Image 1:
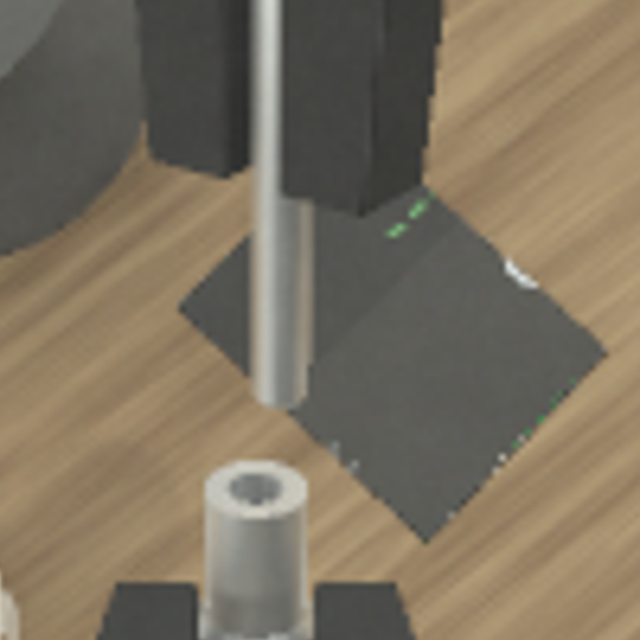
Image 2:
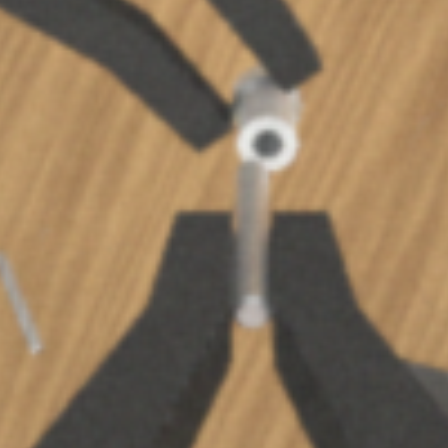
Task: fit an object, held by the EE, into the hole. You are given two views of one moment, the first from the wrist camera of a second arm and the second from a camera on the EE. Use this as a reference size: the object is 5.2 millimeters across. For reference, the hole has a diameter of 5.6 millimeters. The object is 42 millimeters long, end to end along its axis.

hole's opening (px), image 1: (255, 488)
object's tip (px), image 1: (280, 398)
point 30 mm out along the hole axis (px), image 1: (255, 200)
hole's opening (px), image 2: (267, 144)
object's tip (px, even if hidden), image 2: (251, 171)
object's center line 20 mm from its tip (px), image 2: (252, 231)
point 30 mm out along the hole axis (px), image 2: (270, 228)
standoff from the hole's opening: 11 mm
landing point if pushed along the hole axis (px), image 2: (251, 144)
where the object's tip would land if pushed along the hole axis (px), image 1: (279, 497)
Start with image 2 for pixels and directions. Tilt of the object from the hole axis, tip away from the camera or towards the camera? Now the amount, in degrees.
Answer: 0°
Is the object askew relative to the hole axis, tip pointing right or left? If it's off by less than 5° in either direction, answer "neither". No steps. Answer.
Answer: neither
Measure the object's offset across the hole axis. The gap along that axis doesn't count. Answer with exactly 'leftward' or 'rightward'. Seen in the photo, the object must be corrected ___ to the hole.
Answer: rightward
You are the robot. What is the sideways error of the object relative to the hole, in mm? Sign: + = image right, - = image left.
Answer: -3 mm
